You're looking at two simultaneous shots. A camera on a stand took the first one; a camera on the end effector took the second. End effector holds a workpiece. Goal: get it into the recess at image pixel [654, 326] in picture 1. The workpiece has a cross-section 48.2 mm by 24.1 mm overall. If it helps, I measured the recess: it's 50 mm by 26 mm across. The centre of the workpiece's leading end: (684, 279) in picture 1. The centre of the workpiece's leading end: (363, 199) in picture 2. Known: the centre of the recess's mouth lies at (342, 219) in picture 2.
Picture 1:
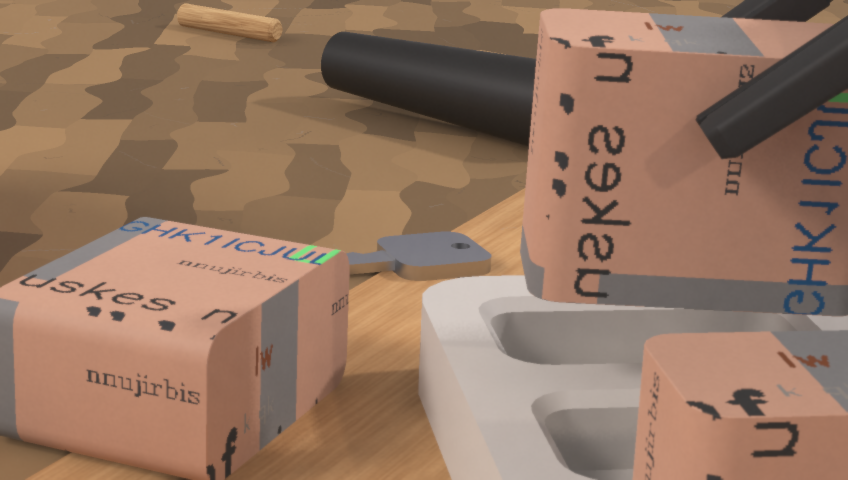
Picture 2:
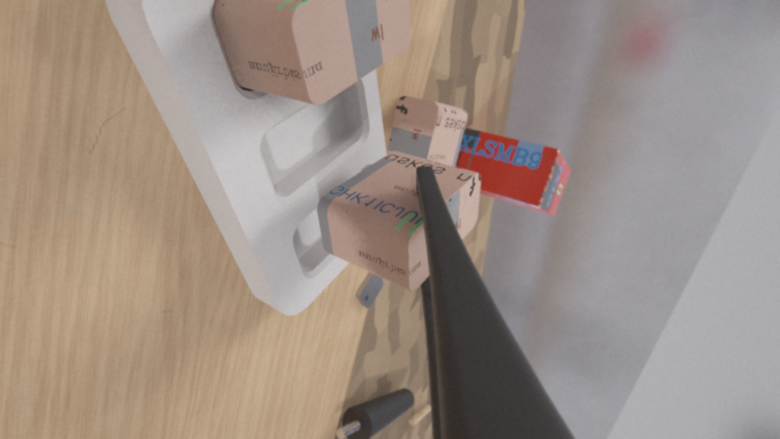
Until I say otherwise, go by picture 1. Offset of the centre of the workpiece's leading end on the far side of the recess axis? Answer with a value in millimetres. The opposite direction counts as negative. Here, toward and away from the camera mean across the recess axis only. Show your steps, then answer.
Picture 1: leading end at (684, 279), recess at (654, 326)
Picture 2: leading end at (363, 199), recess at (342, 219)
Let g be the gap along the axis, d the offset away from picture 1's camera, and s the offset to the right in picture 1
s ≈ 4.0 mm
In picture 1 it looks 7.4 mm out along the axis: 0.94 g + 0.35 d = 7.4
In picture 2 it looks -10.4 mm across the axis (down is positive): 0.83 d + 0.55 s = -10.4
Solving: g = 13.5 mm, d = -15.2 mm
=> -15.2
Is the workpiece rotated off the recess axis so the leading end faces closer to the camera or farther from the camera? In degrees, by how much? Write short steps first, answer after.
If it were straight, the workpiece would be seen about 71° from end-on
It's seen about 70° from end-on
Its back end leans 71 - 70 = 1° closer to the camera, so its leading end points farther from the camera
=> farther, 1°
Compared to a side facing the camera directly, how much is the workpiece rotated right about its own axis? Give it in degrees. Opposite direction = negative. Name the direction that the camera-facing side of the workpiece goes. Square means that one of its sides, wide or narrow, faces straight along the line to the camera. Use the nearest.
11
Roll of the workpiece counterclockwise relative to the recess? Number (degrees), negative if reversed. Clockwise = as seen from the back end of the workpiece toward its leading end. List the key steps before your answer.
Across its leading end, its midline runs from (523, 270) to (844, 287)
Matched to the recess, that would run from (526, 279) to (837, 279)
So it's rolled about 8° clockwise
=> -8
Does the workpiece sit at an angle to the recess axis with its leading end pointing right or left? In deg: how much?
left, 1°
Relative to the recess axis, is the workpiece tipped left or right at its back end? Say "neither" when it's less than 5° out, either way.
neither
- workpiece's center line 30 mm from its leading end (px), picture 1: (708, 83)
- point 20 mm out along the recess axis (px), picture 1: (664, 206)
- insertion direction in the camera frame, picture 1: [-0.04, 0.95, 0.31]
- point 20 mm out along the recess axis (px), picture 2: (380, 235)
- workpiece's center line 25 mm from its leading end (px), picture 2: (417, 218)
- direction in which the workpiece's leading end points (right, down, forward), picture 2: [-0.81, -0.30, 0.51]
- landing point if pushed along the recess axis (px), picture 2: (336, 189)
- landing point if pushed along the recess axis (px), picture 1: (676, 363)
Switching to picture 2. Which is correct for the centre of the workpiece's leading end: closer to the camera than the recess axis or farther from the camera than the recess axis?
closer
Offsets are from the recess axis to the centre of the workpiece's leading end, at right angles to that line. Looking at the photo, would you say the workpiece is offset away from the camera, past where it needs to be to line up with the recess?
No
